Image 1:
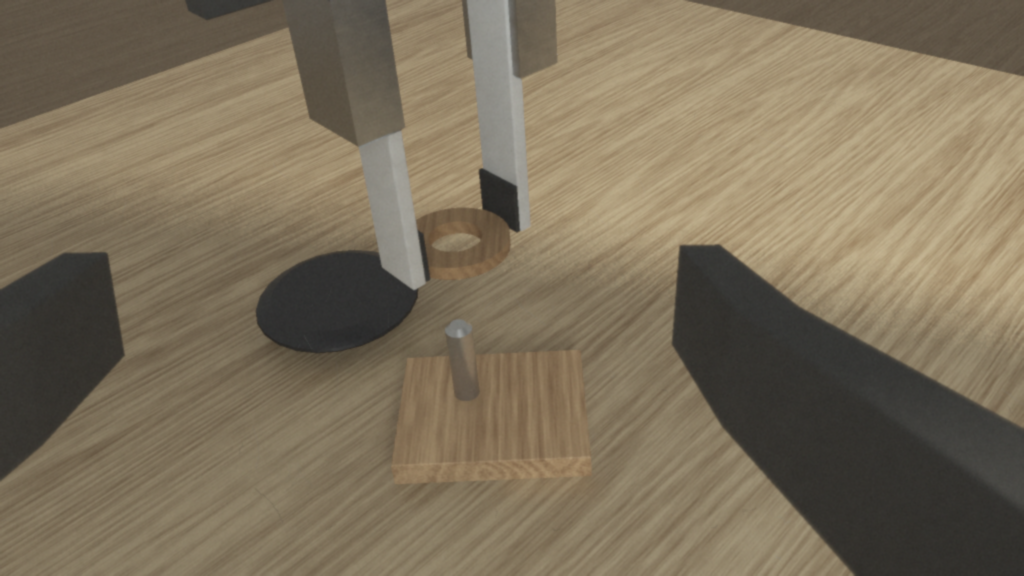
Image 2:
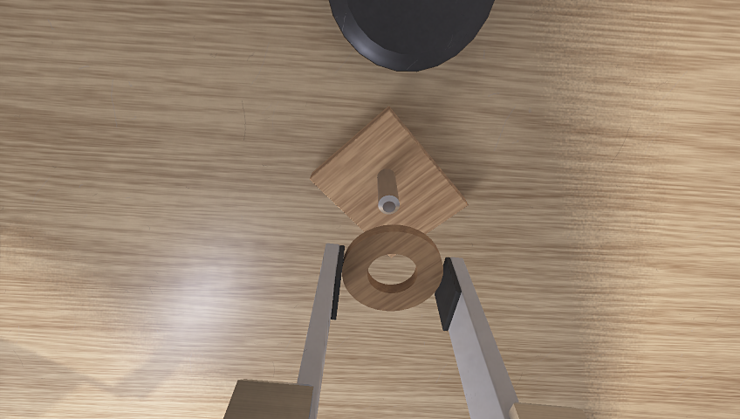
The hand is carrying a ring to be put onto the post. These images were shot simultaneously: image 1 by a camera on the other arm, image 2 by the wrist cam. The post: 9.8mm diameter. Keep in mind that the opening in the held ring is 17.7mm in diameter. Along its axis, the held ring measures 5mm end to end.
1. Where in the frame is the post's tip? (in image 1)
[457, 324]
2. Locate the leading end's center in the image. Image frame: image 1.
[456, 248]
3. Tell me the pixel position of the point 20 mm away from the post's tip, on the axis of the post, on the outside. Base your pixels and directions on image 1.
[451, 279]
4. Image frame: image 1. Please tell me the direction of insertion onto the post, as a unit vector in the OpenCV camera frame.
[0.06, 0.79, 0.61]
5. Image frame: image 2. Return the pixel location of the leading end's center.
[391, 265]
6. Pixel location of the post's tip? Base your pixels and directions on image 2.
[389, 207]
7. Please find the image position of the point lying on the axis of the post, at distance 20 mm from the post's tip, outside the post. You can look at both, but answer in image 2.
[391, 230]
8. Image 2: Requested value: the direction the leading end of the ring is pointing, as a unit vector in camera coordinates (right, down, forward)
[-0.01, -0.48, 0.88]
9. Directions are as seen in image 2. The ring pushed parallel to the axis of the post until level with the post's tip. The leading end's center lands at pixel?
[387, 216]
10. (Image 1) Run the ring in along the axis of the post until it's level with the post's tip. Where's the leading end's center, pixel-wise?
[467, 330]
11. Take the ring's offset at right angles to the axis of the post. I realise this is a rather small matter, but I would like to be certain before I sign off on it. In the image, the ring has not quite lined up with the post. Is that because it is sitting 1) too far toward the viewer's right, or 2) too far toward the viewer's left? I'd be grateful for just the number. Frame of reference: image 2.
2
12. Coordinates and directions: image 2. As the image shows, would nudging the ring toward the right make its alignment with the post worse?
No
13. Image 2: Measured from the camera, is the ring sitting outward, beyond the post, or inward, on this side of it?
Outward
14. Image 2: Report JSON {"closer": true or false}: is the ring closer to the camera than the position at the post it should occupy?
{"closer": false}
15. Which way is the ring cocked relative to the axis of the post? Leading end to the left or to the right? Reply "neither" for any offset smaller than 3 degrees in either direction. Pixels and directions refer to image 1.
neither
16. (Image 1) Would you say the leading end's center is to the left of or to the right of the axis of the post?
Right
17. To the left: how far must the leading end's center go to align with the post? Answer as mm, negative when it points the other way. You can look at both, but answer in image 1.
3.0
